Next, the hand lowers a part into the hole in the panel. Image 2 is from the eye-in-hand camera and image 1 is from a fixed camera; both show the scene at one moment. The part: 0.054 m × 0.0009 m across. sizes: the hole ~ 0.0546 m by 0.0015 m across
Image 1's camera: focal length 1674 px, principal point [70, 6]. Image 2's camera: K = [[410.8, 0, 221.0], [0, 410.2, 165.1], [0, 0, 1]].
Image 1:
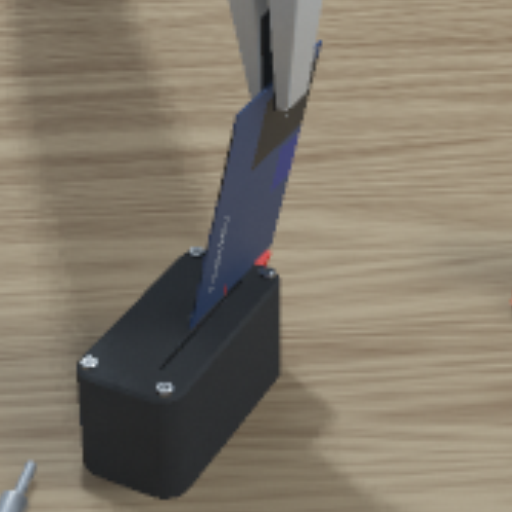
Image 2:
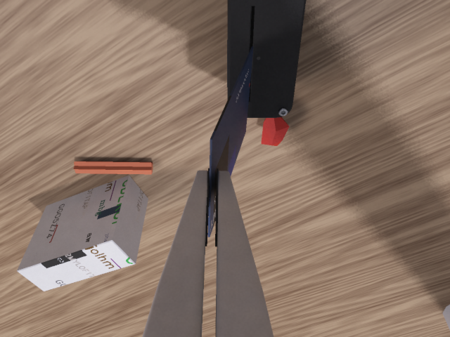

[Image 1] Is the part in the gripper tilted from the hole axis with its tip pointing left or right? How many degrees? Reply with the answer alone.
11° left
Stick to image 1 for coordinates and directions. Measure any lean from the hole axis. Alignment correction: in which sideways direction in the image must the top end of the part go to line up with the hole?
Left
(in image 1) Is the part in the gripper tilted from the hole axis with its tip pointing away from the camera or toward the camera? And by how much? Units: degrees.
8° away
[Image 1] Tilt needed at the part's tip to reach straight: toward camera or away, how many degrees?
Toward, 8°
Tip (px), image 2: [248, 92]
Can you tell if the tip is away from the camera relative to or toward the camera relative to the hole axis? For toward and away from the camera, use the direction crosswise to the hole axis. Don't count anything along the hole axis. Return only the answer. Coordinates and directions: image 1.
Away
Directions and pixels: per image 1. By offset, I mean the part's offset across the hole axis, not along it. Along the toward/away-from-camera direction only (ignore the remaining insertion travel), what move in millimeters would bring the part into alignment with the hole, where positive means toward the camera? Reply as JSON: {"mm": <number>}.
{"mm": 17.1}
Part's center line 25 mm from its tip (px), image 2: [239, 115]
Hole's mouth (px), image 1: [202, 321]
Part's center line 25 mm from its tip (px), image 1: [245, 228]
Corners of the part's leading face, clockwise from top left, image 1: [267, 247], [269, 248], [193, 327], [190, 326]
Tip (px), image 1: [231, 285]
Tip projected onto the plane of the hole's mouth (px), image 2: [248, 90]
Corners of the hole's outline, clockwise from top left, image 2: [251, 7], [254, 7], [250, 100], [247, 100]
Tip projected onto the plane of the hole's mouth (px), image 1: [231, 290]
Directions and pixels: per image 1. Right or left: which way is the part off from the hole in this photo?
It's off to the right.
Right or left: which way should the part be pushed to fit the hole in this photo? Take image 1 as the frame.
It should be pushed to the left.
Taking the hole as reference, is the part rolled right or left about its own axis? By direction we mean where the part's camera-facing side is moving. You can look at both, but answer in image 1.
Left
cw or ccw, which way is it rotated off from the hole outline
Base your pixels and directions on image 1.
cw
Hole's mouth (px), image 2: [250, 57]
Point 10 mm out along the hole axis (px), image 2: [251, 66]
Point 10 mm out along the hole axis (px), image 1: [201, 295]
